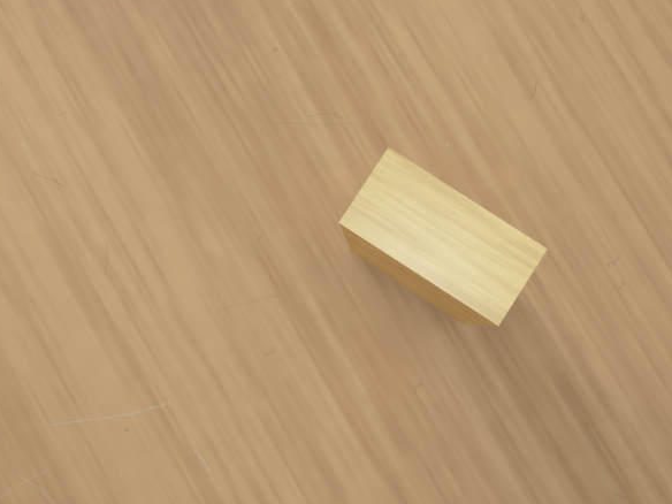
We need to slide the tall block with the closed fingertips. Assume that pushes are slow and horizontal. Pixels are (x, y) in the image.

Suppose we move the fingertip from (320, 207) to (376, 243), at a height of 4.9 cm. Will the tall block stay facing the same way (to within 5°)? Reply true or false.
false
